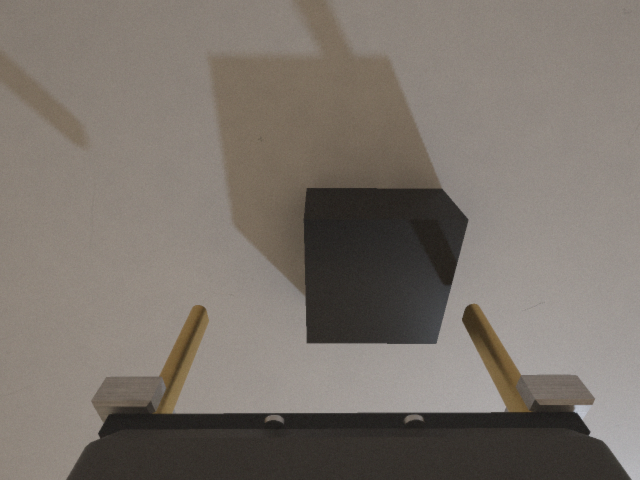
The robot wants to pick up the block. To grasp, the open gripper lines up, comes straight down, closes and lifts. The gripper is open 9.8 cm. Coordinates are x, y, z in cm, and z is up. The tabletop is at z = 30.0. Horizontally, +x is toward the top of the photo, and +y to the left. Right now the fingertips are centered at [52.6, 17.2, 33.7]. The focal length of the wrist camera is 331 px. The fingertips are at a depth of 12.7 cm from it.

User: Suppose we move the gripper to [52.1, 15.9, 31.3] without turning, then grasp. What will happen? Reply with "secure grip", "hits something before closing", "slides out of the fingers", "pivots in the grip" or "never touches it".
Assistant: secure grip

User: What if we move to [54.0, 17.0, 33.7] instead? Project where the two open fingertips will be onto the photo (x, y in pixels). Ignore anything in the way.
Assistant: [205, 286] and [476, 285]

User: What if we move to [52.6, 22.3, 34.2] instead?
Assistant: [66, 325] and [331, 323]
